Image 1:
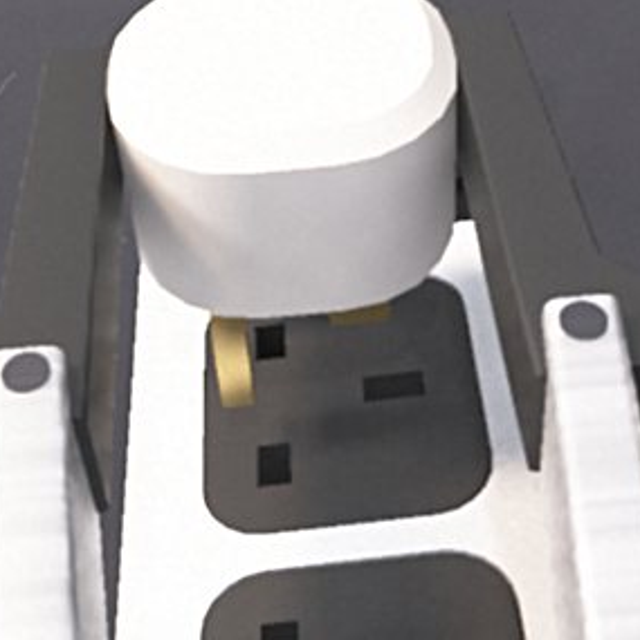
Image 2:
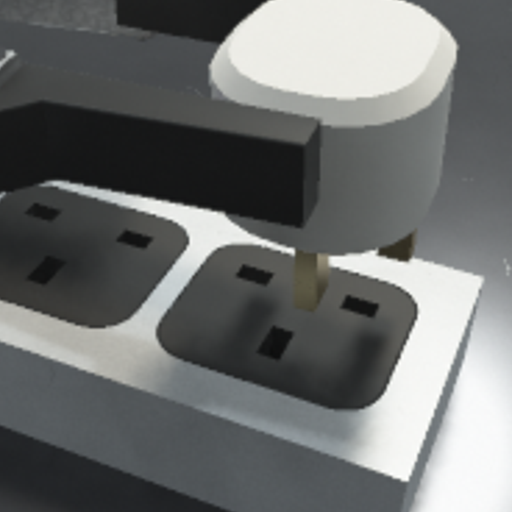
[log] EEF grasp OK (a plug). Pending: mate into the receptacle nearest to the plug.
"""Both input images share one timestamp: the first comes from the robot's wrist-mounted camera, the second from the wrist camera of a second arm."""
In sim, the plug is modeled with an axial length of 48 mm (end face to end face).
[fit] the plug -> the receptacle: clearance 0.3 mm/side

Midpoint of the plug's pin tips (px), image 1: (305, 319)
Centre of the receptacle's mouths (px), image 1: (339, 392)
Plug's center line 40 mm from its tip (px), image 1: (284, 97)
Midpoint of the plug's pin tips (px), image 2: (323, 272)
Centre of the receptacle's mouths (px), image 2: (289, 318)
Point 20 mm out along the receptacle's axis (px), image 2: (298, 233)
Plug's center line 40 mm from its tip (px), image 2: (333, 84)
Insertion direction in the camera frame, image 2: [-0.04, 0.81, 0.59]
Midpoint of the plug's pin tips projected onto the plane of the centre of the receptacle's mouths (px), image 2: (318, 315)
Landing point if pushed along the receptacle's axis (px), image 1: (314, 370)
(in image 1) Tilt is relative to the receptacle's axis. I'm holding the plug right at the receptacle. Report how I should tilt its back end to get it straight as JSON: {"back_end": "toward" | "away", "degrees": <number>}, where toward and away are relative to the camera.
{"back_end": "away", "degrees": 3}
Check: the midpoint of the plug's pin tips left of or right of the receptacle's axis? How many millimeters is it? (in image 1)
Left, 3 mm
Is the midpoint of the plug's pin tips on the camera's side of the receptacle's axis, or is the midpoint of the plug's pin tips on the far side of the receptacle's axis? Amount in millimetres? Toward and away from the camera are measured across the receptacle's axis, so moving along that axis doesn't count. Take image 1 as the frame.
Far side, 5 mm
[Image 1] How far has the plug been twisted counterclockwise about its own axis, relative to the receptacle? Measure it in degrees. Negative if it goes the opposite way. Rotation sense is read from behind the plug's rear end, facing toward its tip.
1
